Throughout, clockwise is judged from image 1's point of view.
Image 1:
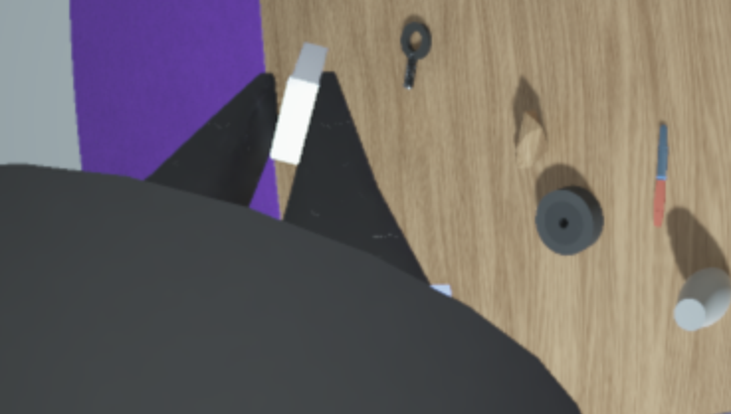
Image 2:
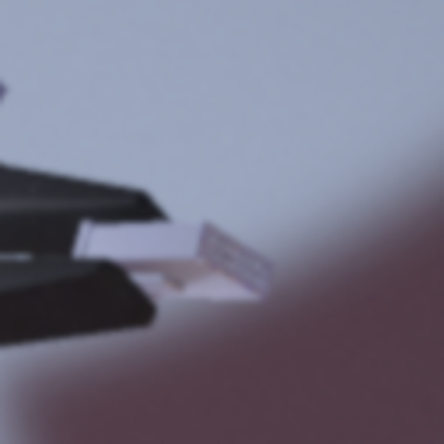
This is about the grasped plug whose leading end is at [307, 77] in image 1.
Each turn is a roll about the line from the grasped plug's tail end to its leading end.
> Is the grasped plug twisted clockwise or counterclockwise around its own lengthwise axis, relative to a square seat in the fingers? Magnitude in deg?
Clockwise, 17°

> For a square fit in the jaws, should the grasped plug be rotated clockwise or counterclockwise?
Counterclockwise
